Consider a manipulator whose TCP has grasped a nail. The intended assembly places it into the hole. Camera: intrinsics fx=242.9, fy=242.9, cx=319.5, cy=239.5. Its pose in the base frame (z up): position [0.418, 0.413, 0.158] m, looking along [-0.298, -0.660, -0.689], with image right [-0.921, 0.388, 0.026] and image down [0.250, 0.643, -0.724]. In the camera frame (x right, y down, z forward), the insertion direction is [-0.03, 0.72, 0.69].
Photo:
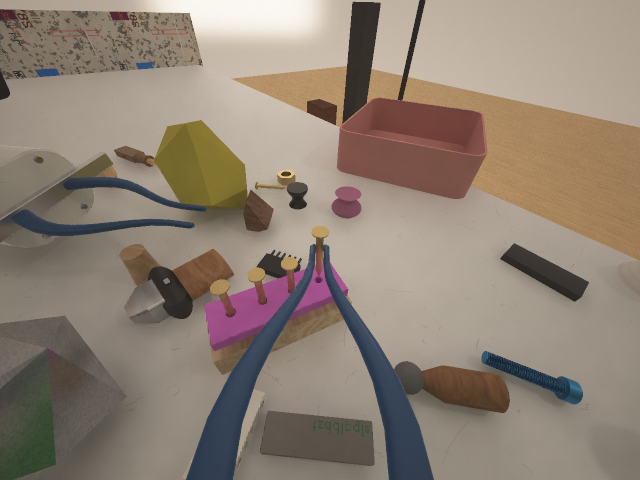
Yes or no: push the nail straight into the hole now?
Yes. It's lined up and straight, so push it straight in.

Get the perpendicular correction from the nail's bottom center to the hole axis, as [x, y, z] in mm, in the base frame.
[0.0, -0.1, 0.0]

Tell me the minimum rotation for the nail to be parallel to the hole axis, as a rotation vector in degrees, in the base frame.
[0, 0, 0]
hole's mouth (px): (318, 279)
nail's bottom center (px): (318, 275)
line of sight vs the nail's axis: 38 degrees
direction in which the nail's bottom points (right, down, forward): [-0.02, 0.72, 0.69]
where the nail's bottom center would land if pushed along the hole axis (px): (318, 279)
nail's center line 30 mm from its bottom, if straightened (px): (320, 241)
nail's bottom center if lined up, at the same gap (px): (318, 275)
